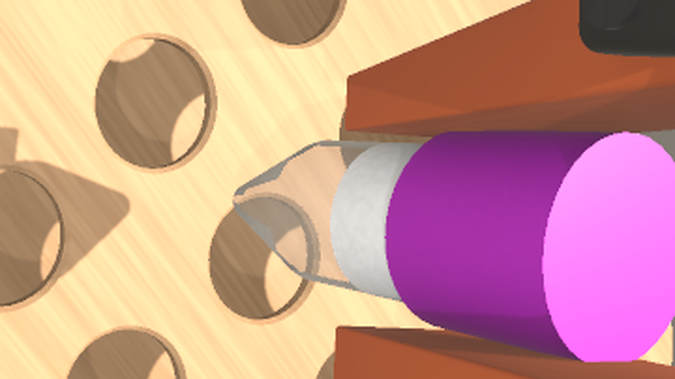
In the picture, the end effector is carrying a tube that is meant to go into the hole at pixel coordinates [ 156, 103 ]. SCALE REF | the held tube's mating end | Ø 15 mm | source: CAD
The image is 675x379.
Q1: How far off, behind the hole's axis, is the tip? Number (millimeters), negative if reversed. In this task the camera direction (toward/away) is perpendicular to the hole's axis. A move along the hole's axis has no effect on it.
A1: +6

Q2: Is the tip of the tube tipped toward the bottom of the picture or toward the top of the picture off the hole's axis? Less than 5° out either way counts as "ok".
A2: ok

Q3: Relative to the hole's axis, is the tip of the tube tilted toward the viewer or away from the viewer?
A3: Toward

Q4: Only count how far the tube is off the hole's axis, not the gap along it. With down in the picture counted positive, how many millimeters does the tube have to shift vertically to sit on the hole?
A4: -11 mm

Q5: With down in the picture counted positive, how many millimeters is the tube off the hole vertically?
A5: 11 mm

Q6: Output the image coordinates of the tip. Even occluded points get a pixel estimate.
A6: [245, 200]

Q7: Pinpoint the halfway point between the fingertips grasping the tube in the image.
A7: [429, 232]

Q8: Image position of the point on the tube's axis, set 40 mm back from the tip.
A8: [557, 242]

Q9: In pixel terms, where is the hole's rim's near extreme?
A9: [96, 100]

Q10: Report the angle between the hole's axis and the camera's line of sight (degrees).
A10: 28°

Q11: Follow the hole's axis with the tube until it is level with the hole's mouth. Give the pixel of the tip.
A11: [194, 194]

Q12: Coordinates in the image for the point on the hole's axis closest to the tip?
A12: [205, 100]

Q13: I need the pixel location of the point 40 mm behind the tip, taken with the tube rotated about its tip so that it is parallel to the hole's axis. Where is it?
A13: [524, 233]
